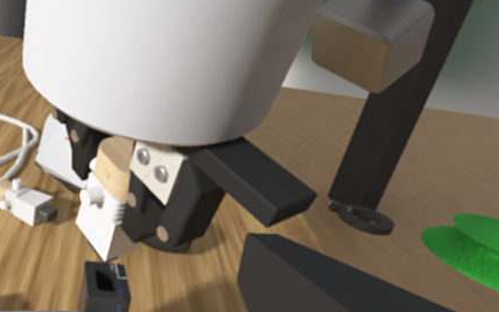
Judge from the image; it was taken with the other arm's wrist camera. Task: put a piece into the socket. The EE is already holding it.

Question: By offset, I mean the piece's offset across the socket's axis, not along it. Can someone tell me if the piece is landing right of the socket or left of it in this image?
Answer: It's landing left of it.
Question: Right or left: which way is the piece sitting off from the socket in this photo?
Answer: left
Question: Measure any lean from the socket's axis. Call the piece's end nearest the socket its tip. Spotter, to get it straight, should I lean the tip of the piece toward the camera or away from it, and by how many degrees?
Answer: Toward the camera, 15°
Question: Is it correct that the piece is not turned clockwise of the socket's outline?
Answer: Yes
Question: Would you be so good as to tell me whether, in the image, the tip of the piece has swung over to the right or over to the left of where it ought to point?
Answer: It has swung 3° over to the left.
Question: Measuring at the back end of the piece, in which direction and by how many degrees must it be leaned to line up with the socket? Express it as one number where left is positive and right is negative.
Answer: +3°
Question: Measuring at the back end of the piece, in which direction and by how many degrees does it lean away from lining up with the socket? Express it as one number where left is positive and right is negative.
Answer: -3°
